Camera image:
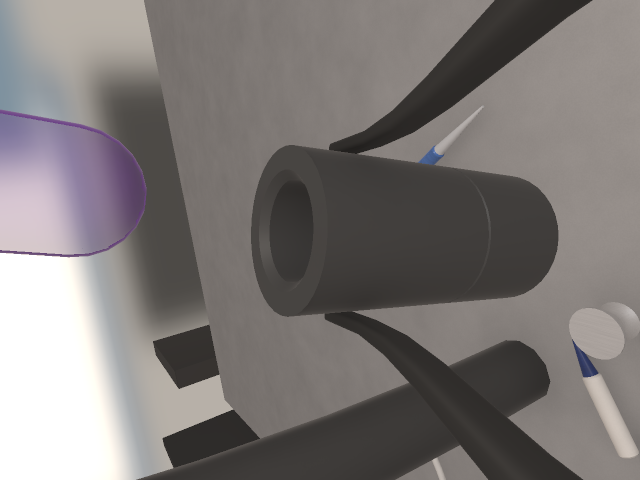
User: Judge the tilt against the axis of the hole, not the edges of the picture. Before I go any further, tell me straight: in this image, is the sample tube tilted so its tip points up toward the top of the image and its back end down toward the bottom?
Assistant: No
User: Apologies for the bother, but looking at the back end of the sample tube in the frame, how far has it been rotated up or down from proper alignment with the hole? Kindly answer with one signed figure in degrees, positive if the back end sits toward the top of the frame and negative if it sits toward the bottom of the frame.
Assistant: +4°
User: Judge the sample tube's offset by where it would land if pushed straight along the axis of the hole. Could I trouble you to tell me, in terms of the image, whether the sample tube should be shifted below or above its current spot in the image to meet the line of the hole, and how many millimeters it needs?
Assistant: Below, 5 mm
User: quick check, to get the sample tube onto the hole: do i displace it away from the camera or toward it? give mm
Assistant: away from the camera, 2 mm
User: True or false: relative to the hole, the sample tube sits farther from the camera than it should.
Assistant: False
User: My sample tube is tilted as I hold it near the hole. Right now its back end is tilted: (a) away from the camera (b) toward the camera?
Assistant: a
